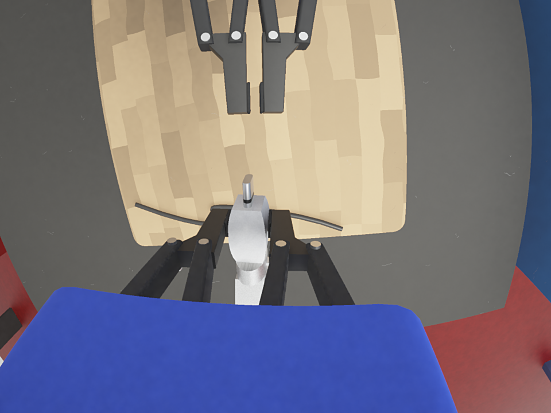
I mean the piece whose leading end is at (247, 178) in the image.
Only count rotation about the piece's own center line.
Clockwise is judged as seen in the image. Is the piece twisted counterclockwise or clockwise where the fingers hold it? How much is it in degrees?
4° clockwise
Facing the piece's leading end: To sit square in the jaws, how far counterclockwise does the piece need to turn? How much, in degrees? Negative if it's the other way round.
4
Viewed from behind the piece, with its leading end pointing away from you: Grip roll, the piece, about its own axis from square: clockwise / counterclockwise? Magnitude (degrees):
4° counterclockwise
